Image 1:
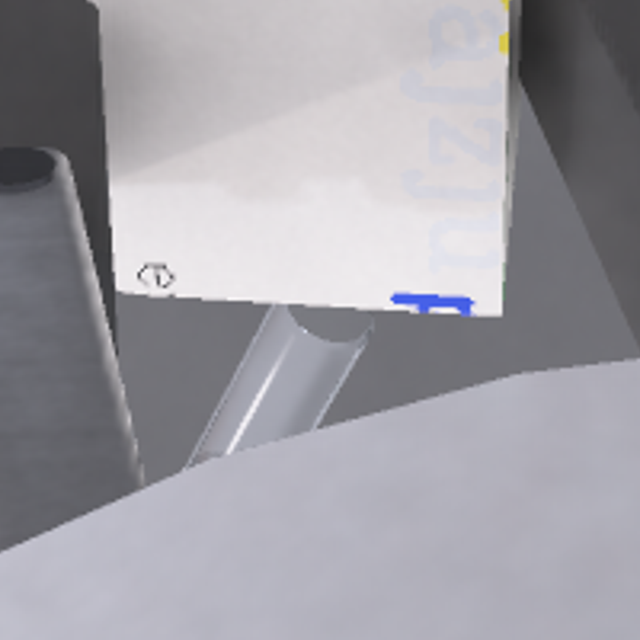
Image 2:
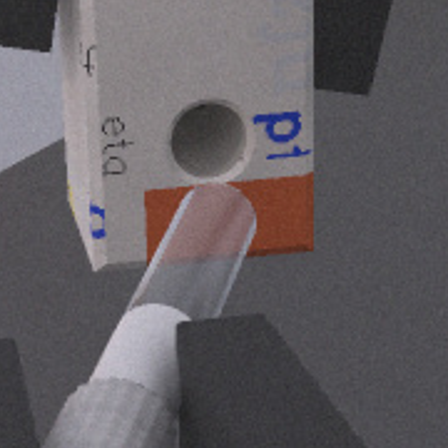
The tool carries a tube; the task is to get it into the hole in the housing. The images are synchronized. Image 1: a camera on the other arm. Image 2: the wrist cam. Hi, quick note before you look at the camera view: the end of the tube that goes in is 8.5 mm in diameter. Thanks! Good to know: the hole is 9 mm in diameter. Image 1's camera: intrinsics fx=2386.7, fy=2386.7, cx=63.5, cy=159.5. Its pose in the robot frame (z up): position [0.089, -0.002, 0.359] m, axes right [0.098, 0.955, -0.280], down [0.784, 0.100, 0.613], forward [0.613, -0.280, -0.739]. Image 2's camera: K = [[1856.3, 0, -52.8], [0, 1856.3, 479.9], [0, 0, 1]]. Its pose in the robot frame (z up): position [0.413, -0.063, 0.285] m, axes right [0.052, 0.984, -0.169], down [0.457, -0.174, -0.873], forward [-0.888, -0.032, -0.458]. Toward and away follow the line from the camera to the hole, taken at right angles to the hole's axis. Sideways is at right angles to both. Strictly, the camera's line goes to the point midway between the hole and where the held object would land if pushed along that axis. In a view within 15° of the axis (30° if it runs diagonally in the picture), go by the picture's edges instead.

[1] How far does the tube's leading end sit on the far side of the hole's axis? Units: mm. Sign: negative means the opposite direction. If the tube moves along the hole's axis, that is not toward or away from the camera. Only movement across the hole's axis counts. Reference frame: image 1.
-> 2.4

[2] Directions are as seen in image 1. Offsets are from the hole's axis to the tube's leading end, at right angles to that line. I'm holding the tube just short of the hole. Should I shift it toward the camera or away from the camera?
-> I should shift it toward the camera.

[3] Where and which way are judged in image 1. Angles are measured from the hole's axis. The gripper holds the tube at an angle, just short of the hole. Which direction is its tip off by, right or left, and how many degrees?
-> Right, 21 degrees

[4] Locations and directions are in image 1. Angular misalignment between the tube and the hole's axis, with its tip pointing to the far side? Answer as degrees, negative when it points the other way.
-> -10

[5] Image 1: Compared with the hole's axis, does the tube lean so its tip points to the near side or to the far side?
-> near side
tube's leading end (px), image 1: (328, 305)
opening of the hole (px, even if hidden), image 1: (354, 118)
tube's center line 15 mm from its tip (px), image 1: (271, 407)
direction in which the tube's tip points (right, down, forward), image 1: [0.26, -0.64, -0.72]
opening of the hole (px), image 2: (210, 142)
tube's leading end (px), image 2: (218, 215)
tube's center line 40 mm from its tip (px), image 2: (129, 406)
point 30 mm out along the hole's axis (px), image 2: (260, 220)
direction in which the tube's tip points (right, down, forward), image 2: [0.32, -0.54, 0.78]
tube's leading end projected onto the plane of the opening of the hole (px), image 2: (187, 161)
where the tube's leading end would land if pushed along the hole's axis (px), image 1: (322, 101)

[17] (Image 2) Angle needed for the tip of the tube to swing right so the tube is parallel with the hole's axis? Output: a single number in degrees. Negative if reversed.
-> -23

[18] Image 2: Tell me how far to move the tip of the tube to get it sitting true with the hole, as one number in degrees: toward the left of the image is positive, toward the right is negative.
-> 23°
